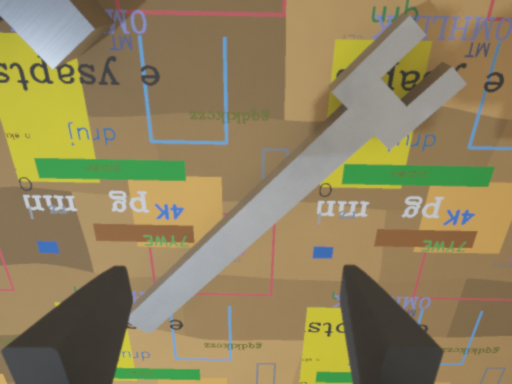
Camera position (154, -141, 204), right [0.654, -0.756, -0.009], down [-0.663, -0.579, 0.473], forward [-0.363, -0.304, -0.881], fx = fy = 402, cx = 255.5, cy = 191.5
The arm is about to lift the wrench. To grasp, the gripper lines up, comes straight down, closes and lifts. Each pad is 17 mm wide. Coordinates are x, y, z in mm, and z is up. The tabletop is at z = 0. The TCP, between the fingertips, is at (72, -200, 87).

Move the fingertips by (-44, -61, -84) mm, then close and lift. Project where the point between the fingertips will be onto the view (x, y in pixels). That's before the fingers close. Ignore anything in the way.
(271, 283)

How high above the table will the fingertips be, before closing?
3 mm

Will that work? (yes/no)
no
